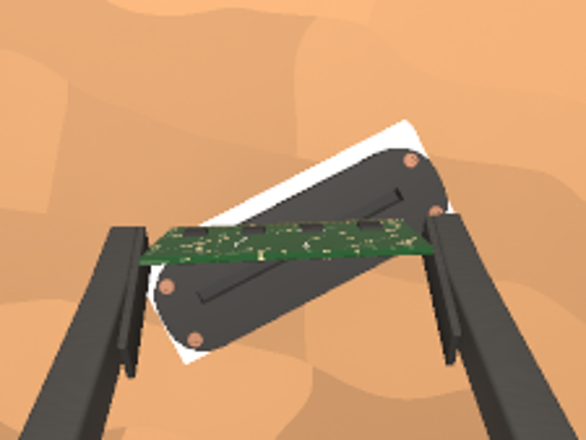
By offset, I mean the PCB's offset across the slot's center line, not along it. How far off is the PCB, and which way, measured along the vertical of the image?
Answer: 6.0 mm toward the top
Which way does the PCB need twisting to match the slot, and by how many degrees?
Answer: Counterclockwise, 25°
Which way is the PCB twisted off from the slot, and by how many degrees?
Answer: Clockwise, 25°
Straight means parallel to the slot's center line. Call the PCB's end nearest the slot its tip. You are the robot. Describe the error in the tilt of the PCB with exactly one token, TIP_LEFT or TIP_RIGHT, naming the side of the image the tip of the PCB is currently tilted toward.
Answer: TIP_RIGHT
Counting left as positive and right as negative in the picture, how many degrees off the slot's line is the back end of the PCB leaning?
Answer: 6°
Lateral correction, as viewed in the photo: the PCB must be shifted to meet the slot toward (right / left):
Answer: Right
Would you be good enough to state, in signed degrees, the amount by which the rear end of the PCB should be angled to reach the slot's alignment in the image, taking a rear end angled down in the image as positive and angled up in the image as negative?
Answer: -3°
